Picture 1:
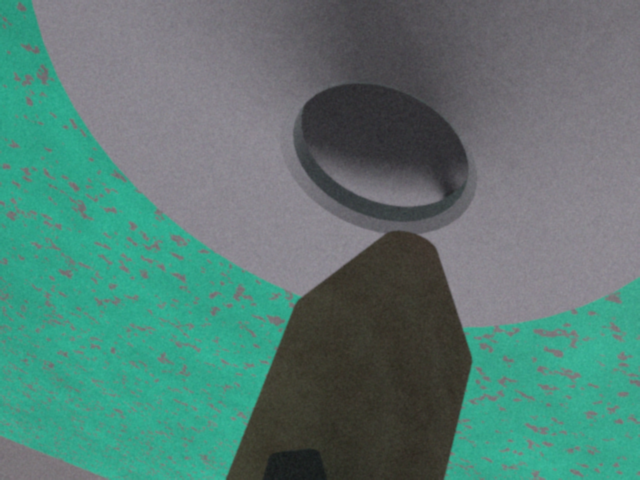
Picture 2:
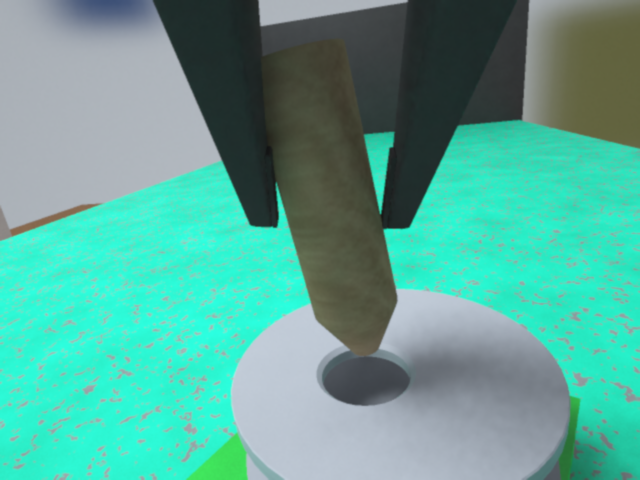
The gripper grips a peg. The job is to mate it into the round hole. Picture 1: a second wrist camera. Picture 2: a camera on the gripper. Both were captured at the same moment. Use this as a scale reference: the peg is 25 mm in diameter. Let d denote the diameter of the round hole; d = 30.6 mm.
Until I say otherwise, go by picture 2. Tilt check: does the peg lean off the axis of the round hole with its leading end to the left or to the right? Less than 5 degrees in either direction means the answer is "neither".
Right
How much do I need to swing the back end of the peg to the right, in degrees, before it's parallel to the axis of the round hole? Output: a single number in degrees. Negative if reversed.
8
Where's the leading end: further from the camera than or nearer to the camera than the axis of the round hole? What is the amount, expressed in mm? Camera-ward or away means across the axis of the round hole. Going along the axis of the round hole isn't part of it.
Nearer, 10.5 mm
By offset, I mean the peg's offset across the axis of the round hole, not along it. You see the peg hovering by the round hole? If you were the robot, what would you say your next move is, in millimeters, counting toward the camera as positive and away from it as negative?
-10.5 mm
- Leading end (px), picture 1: (409, 247)
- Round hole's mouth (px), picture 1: (374, 165)
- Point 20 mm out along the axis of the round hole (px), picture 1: (334, 256)
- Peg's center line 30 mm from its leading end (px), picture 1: (346, 445)
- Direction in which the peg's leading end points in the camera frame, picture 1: [0.33, -0.82, 0.47]
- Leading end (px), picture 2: (365, 347)
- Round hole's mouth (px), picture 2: (365, 369)
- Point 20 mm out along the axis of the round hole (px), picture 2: (361, 319)
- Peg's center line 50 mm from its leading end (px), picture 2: (327, 191)
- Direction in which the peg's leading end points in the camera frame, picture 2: [0.24, 0.92, 0.31]
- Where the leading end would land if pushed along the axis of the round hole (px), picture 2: (369, 390)
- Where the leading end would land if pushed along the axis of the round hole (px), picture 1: (436, 171)
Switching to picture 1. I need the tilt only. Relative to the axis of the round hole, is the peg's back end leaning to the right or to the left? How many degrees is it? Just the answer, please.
Right, 2 degrees
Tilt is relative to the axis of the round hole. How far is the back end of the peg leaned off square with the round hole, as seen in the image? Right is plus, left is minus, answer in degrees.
2°
